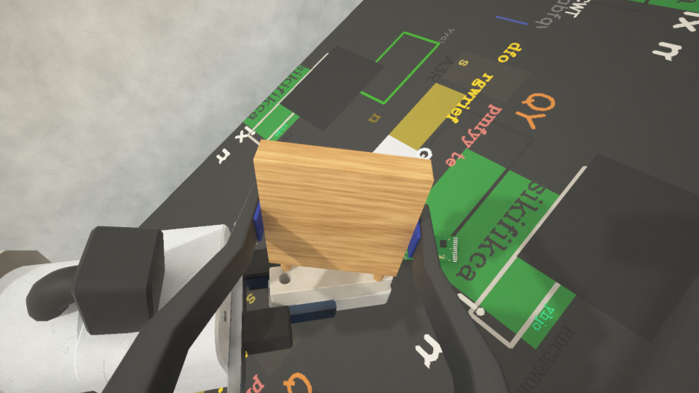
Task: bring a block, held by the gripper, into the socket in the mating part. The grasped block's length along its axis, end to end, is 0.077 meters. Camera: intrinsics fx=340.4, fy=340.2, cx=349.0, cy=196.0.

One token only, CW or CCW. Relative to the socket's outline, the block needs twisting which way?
CCW

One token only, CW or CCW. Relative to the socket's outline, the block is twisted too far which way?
CW
